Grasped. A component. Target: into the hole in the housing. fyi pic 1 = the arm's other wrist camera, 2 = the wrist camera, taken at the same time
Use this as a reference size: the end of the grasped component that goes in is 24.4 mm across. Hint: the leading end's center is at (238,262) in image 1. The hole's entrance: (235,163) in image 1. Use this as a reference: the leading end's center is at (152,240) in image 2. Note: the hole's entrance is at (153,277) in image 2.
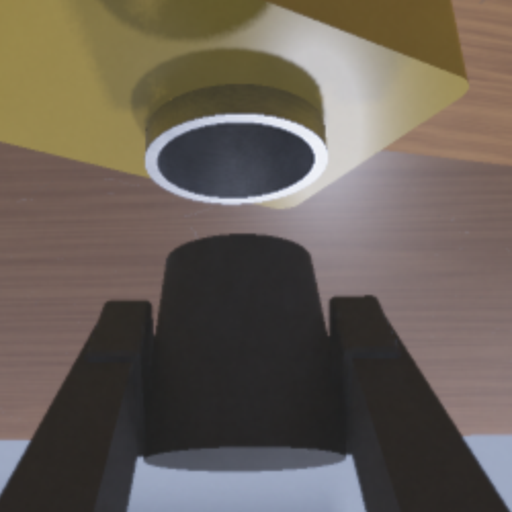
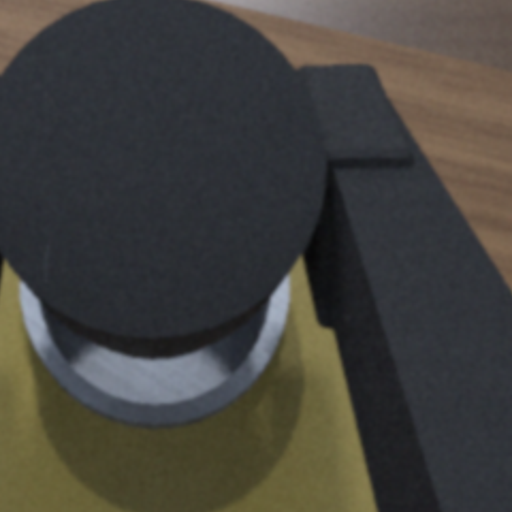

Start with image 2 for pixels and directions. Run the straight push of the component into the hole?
Yes. It's lined up and straight, so push it straight in.
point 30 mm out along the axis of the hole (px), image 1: (240,356)
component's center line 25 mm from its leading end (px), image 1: (243,442)
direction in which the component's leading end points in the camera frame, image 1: [-0.01, -0.89, 0.46]
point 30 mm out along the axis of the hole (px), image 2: (151,202)
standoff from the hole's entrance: 16.3 mm
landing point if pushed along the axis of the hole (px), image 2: (153,276)
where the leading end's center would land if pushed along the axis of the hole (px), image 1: (235,164)
